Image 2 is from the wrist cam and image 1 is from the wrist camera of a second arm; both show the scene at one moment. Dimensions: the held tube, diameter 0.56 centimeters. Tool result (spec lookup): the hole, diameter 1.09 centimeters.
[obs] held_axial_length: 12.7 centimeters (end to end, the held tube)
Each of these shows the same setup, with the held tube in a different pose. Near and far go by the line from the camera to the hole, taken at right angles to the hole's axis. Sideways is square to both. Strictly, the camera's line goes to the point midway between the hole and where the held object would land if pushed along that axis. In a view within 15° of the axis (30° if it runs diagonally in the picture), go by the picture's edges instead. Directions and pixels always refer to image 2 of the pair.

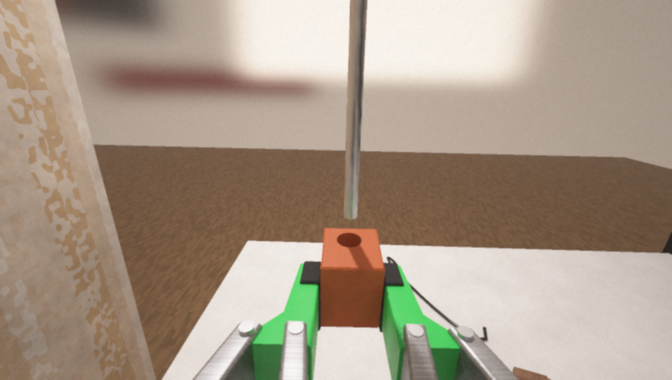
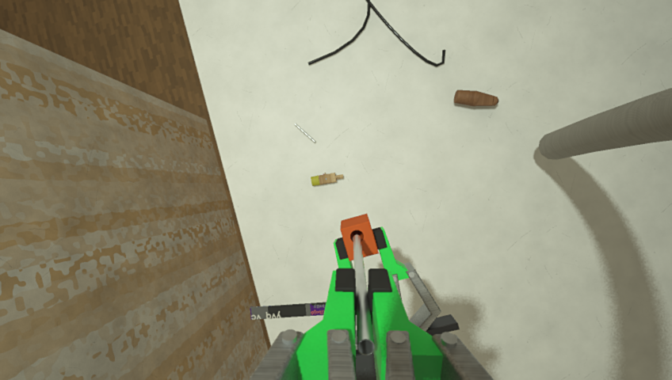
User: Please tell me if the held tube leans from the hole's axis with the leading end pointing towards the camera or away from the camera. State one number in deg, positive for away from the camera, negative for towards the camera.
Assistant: 0.6

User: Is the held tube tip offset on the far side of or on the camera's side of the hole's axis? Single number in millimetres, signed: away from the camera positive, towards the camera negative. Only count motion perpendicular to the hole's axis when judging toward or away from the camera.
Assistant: -1.7

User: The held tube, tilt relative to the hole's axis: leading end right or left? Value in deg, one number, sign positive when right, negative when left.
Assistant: 0.3
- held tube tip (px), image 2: (356, 238)
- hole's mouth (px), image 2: (356, 236)

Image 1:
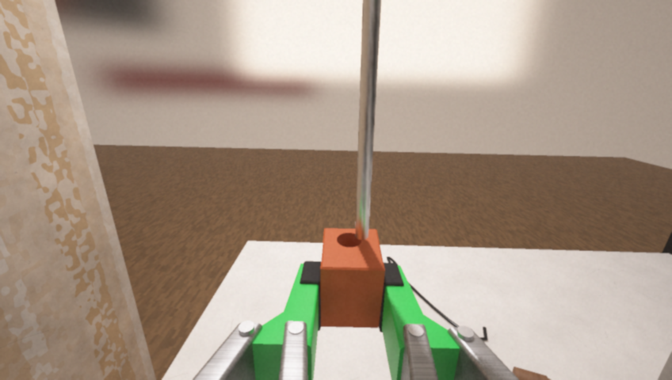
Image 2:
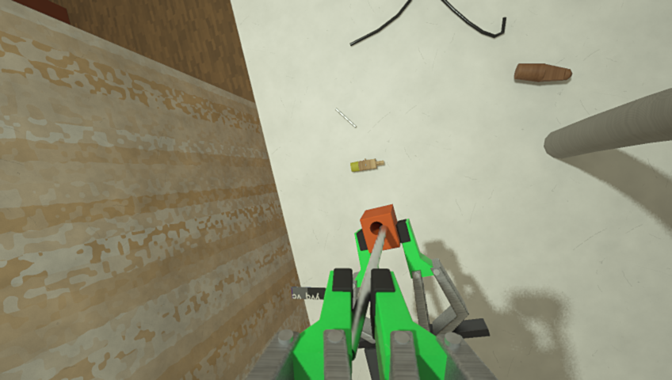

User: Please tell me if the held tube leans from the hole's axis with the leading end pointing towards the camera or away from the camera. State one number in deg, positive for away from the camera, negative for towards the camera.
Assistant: -1.7

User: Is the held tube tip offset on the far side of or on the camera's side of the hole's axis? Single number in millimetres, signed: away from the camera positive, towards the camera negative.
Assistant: -2.2

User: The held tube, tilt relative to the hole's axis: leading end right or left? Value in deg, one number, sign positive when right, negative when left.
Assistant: 0.4
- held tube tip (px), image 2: (383, 228)
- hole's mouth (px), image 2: (376, 228)

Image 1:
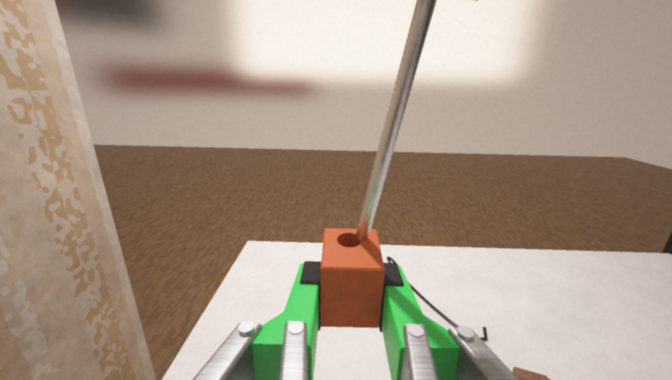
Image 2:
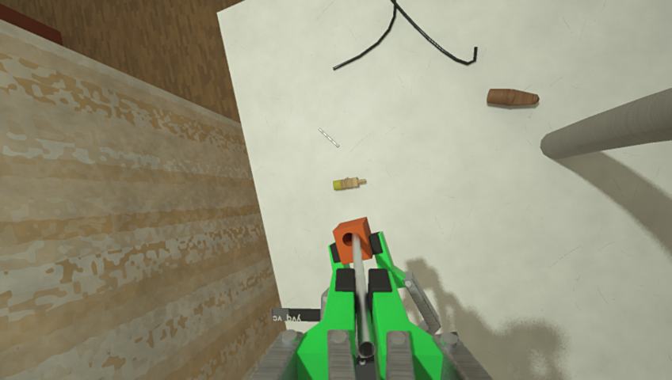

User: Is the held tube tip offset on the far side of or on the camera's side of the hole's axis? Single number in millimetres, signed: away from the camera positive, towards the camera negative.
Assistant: -5.0

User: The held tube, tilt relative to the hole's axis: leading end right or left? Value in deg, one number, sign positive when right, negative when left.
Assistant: -9.4
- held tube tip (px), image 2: (355, 236)
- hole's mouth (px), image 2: (349, 239)

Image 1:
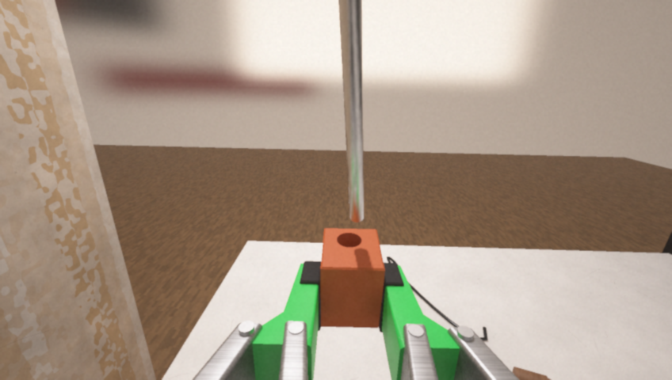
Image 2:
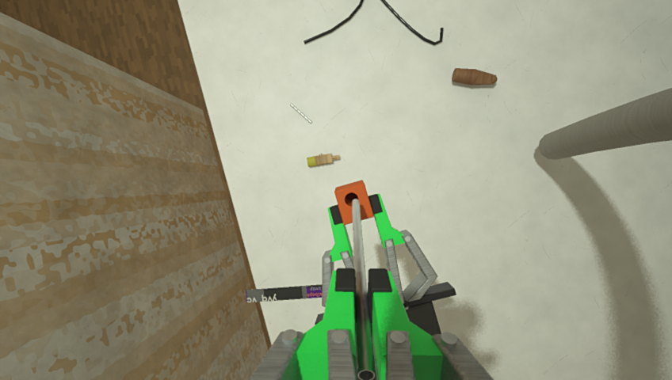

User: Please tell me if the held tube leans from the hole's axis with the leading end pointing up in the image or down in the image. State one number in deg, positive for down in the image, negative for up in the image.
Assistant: -17.1

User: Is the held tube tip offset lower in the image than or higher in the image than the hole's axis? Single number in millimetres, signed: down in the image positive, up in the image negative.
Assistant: 0.3
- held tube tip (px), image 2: (355, 202)
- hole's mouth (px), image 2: (351, 199)
